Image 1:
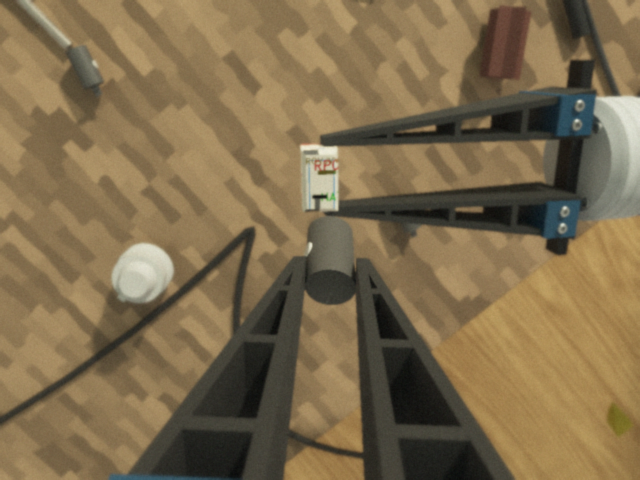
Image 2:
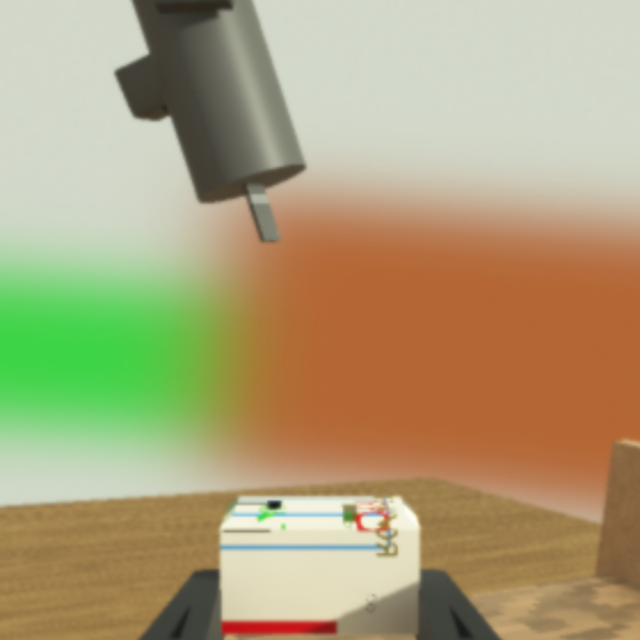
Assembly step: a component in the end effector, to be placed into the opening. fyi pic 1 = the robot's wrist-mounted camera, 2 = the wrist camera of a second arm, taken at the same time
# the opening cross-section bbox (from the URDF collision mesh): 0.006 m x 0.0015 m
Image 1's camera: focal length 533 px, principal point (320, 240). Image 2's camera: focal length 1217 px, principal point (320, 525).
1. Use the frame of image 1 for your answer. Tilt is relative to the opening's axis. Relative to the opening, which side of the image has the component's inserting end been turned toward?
Right
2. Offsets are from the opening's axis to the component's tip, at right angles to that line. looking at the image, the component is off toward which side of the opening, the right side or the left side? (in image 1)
the right side
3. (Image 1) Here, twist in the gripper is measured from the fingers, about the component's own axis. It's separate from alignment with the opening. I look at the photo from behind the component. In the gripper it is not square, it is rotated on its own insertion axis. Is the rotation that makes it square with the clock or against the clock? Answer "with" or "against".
against
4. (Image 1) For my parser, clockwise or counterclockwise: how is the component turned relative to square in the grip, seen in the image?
clockwise
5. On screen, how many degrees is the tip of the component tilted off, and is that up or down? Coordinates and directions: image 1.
18°, up
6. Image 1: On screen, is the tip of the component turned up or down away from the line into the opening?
up
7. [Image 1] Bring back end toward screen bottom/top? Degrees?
Toward screen top, 18°
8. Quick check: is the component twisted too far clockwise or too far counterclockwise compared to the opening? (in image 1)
clockwise
